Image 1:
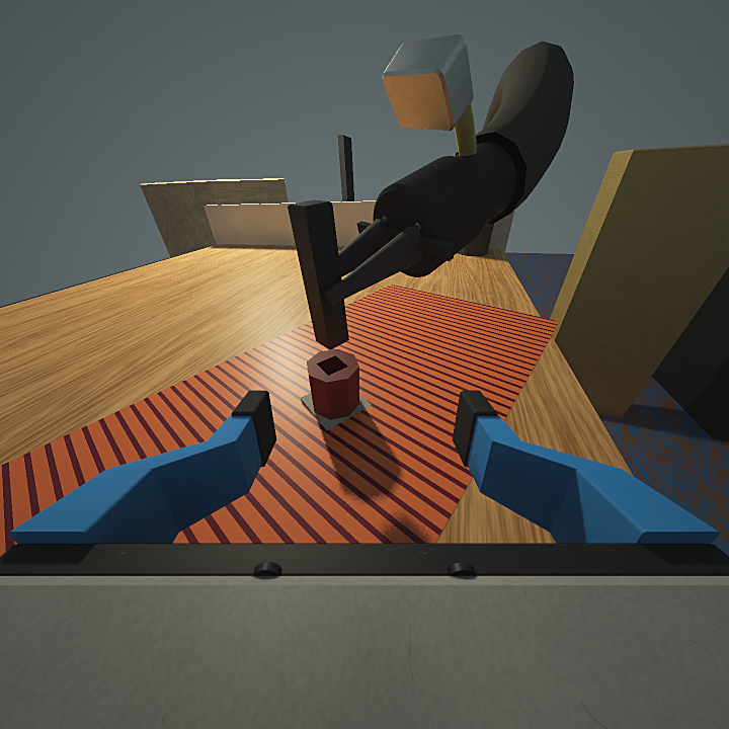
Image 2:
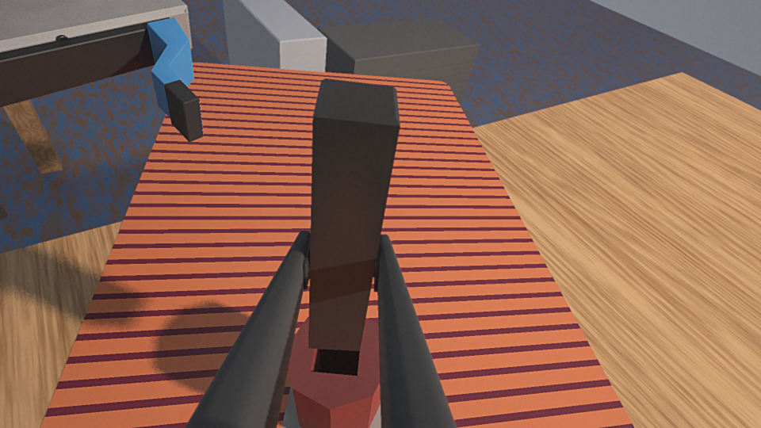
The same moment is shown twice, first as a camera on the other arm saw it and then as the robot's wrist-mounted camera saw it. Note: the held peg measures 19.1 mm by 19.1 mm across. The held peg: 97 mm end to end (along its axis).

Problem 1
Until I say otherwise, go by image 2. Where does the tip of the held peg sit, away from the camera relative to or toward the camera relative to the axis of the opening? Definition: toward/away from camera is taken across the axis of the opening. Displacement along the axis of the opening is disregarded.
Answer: toward
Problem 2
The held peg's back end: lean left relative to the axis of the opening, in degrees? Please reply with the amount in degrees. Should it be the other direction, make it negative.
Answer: -3
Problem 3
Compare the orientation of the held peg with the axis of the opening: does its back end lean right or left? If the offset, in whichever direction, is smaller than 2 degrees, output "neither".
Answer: right
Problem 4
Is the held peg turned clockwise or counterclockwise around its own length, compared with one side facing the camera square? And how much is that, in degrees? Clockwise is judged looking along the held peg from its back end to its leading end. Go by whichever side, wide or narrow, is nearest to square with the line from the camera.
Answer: 1 degree counterclockwise
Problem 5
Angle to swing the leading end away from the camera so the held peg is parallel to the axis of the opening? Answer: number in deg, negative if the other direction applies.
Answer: +3
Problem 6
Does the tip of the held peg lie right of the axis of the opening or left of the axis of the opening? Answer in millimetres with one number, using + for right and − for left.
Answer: -0.5
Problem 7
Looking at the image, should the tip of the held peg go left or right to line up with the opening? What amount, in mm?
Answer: 0.5 mm right
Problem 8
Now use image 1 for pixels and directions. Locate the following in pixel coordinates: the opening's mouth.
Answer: [332, 365]
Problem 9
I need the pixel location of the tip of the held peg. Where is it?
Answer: [332, 341]
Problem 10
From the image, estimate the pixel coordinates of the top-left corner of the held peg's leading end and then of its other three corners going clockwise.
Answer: [318, 342], [334, 333], [347, 341], [330, 350]
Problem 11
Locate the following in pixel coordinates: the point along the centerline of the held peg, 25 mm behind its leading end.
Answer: [327, 313]
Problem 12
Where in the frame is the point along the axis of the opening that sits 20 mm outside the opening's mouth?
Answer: [330, 345]
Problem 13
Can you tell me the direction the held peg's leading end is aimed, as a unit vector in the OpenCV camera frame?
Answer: [0.07, 0.79, 0.61]
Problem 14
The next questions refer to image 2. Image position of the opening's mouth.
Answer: [337, 351]
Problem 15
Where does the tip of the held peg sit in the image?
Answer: [335, 328]
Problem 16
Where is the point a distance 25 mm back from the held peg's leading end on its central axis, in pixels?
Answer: [339, 288]
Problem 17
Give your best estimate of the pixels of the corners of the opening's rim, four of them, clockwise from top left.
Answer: [318, 328], [361, 333], [357, 375], [310, 371]
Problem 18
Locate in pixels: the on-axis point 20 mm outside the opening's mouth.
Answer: [337, 327]
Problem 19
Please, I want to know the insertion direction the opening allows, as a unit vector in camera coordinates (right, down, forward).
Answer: [-0.08, 0.71, 0.70]
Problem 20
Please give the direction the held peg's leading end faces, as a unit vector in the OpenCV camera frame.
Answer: [-0.13, 0.75, 0.65]
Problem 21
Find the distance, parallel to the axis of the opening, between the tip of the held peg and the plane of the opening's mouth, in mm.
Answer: 23.1 mm
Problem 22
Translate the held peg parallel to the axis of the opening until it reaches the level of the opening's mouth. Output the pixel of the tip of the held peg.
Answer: [335, 356]
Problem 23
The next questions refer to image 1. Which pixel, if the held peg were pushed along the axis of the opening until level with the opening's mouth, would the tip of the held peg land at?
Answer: [334, 364]
